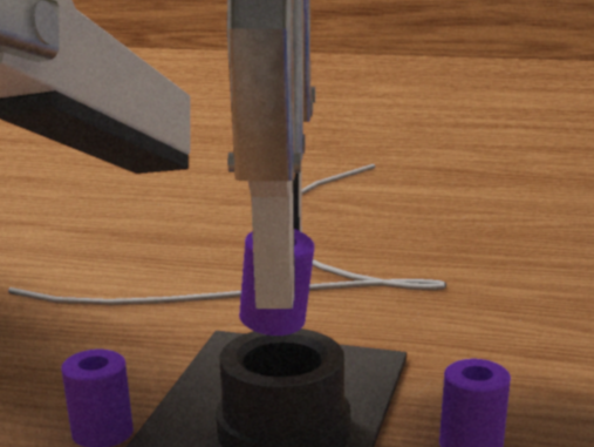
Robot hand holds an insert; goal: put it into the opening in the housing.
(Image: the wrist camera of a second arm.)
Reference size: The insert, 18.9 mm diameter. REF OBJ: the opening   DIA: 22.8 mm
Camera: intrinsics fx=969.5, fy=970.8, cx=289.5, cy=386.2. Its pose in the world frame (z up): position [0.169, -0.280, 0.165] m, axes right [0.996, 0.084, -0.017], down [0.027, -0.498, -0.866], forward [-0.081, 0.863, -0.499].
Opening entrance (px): (282, 354)
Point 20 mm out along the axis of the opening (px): (280, 290)
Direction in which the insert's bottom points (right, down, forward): [-0.10, 0.81, 0.58]
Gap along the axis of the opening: 11.5 mm
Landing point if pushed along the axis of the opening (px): (273, 353)
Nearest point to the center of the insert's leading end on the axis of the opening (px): (281, 318)
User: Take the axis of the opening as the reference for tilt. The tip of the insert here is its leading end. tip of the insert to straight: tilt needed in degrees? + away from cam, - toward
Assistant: -6°
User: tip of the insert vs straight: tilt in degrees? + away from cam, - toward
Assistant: +6°
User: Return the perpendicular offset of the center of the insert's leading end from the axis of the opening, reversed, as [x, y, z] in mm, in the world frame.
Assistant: [2.5, -0.4, 0.0]
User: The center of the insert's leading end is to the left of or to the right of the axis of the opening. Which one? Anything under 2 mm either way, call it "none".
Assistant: Left
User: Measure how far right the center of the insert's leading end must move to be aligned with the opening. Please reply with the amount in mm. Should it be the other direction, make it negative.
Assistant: 2.5
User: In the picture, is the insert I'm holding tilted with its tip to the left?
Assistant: Yes
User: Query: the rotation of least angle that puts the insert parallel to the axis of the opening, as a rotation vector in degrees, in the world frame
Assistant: [-5, -7, 0]
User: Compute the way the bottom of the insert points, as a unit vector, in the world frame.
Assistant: [-0.12, 0.09, -0.99]
